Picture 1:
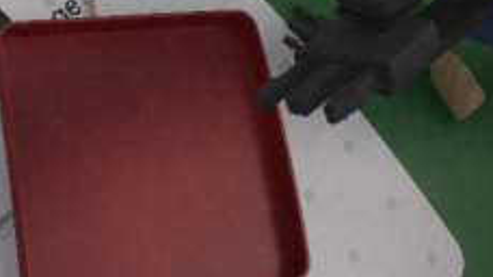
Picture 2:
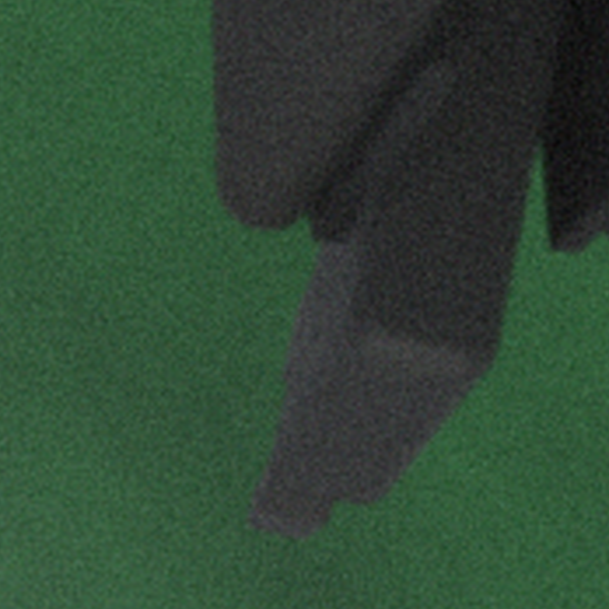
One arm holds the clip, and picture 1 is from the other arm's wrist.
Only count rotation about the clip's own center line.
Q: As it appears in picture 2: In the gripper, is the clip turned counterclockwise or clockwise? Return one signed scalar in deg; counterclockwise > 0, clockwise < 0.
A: -14.3
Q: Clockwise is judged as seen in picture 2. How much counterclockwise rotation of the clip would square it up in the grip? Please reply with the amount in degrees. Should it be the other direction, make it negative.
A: 14.3
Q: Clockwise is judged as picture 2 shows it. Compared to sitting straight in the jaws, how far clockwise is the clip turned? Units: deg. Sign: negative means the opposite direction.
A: 14.3
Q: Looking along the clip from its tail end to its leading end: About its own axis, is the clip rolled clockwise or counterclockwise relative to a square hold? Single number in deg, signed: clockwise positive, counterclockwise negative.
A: 14.3
